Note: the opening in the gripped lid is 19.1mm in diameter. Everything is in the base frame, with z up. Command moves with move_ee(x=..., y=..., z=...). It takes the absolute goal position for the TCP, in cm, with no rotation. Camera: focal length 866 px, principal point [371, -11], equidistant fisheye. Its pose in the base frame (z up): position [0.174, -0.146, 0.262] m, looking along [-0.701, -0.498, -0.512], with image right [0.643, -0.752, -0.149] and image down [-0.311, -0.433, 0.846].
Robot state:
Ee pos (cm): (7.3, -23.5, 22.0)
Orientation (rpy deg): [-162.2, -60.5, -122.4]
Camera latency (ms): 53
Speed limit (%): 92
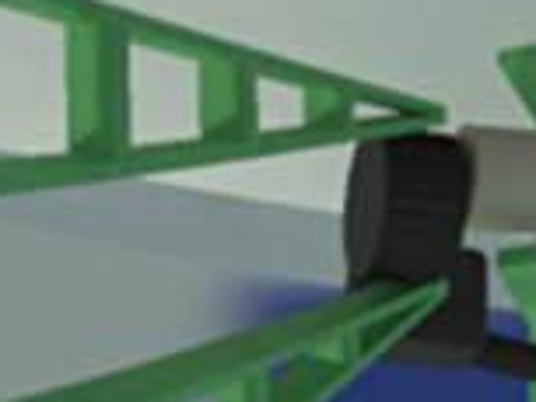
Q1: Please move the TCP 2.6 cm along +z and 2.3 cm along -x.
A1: move_ee(x=5.0, y=-23.5, z=24.6)
